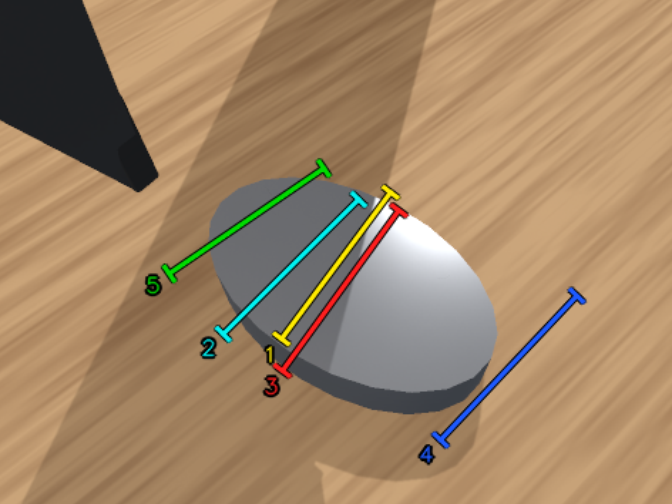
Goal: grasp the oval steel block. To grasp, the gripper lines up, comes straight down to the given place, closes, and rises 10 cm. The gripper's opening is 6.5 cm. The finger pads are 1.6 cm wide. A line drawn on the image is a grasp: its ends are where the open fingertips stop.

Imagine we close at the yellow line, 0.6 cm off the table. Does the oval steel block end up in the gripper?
No.
